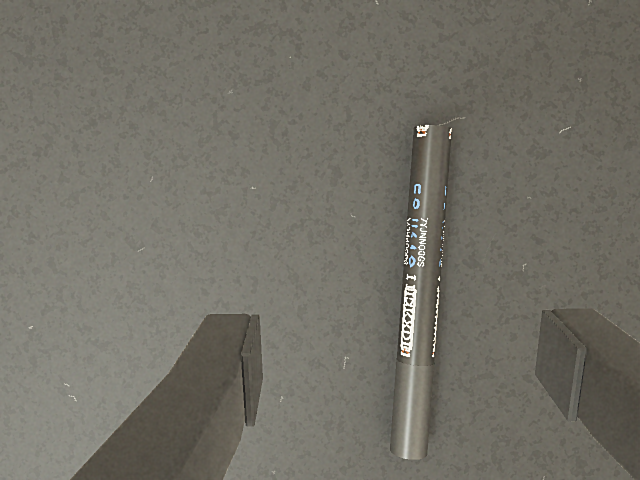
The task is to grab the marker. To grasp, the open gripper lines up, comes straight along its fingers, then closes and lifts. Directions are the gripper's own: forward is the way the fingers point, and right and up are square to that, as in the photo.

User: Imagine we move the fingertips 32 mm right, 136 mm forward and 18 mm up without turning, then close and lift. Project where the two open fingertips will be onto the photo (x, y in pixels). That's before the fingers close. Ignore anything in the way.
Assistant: (365, 153) and (494, 151)

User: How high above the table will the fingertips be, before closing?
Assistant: 8 mm

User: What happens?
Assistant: It's held firmly, and lifts cleanly.

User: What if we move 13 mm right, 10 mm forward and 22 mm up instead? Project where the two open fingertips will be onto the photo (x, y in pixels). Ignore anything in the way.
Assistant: (323, 223) and (591, 219)
